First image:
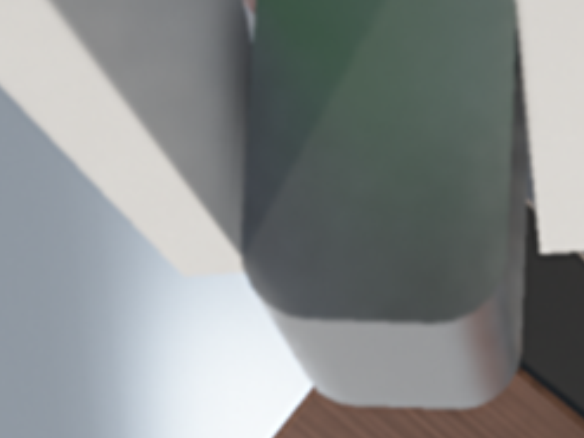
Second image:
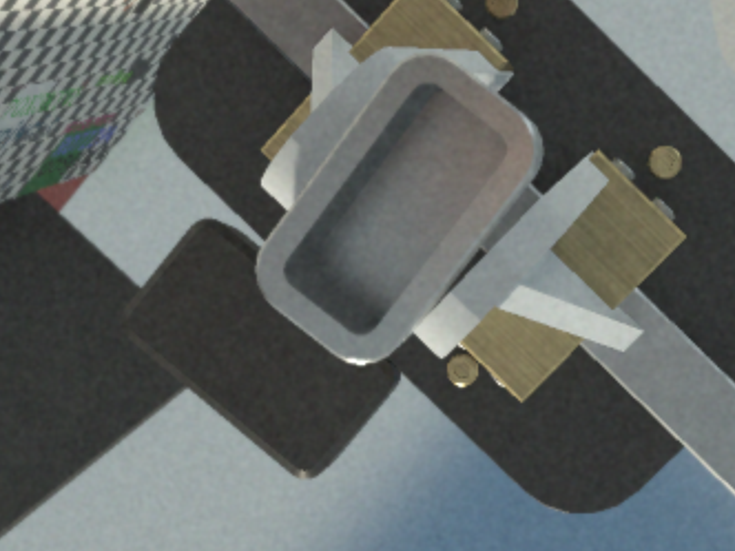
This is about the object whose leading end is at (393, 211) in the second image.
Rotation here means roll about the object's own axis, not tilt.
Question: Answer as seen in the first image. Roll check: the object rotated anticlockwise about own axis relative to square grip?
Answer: No
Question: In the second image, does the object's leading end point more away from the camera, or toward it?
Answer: Toward
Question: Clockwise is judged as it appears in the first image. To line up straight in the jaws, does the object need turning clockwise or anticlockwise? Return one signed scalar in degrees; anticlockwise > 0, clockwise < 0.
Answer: 6
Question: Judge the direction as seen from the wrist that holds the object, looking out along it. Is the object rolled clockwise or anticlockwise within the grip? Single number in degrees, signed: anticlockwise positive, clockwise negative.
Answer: -6
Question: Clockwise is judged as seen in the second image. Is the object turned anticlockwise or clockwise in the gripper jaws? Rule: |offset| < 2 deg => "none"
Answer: Anticlockwise
